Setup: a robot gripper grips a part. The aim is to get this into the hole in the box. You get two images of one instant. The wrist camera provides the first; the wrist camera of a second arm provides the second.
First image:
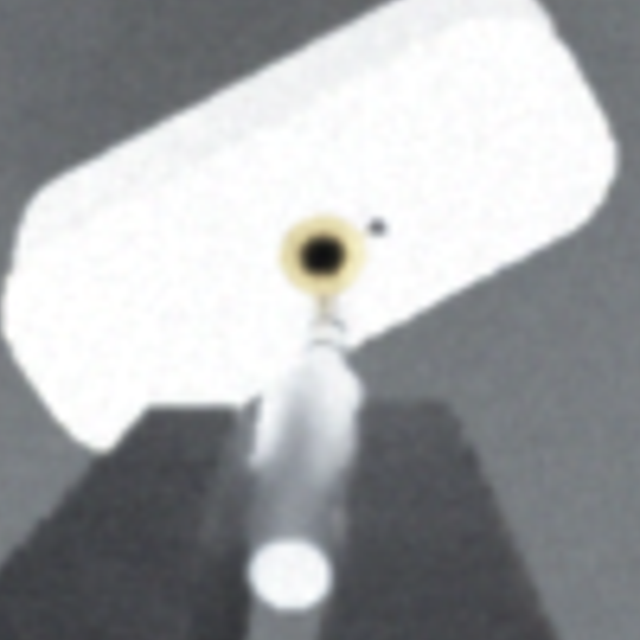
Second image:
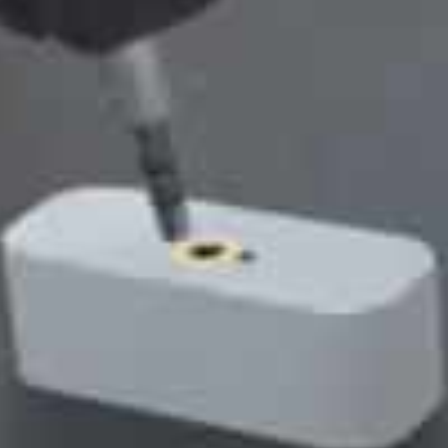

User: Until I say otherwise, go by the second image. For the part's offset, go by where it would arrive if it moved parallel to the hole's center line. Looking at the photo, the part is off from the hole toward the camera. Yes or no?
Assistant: Yes
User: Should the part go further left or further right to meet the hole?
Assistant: right
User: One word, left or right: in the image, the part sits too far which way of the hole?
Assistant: left
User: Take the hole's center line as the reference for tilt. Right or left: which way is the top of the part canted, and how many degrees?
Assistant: Left, 9 degrees
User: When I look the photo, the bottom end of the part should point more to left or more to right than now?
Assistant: left
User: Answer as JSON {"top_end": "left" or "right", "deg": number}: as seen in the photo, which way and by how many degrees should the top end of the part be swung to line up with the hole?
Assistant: {"top_end": "right", "deg": 9}
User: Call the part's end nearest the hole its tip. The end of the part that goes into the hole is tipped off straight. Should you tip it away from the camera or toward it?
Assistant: away
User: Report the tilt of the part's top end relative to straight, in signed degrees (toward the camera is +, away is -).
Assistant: -3°
